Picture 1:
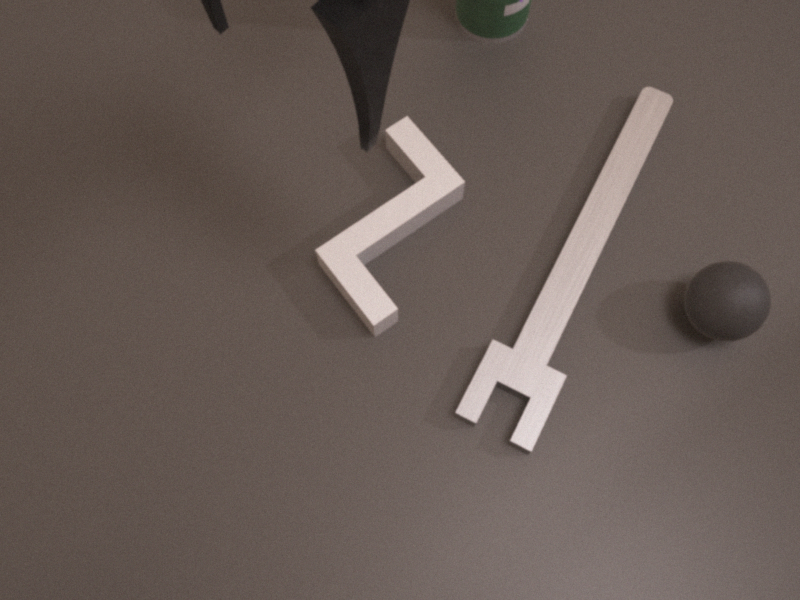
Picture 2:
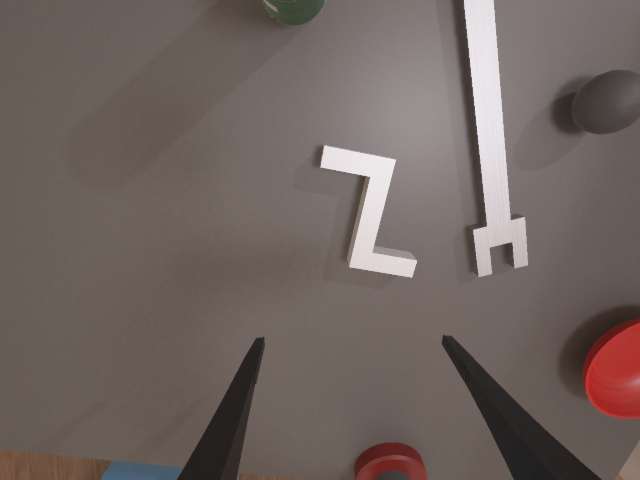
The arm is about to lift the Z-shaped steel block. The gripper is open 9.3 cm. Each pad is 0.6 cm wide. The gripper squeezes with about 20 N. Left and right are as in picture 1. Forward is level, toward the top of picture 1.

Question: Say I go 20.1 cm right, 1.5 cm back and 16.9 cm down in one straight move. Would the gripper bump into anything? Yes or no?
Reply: Yes
